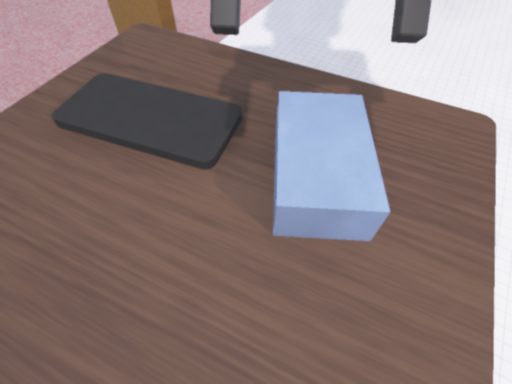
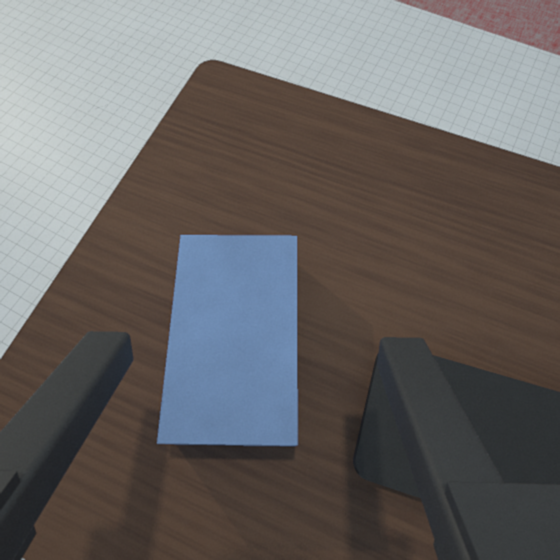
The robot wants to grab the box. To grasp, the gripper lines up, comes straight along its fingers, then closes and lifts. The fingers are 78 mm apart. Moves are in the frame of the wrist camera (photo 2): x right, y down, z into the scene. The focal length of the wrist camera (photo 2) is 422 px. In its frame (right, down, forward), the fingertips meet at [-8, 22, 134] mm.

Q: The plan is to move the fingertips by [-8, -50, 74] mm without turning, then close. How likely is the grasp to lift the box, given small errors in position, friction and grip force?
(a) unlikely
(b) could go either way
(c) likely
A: a

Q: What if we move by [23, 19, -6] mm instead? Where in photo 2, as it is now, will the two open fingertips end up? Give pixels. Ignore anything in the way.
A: [202, 410] and [459, 415]

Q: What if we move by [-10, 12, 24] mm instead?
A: [129, 368] and [337, 373]

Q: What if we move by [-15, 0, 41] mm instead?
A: [130, 332] and [318, 335]

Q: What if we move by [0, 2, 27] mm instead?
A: [157, 340] and [361, 344]

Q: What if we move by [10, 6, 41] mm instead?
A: [190, 345] and [378, 348]

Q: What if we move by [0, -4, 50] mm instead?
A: [172, 318] and [351, 322]

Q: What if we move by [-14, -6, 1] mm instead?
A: [91, 328] and [334, 332]

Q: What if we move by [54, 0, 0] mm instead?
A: [302, 346] and [548, 351]
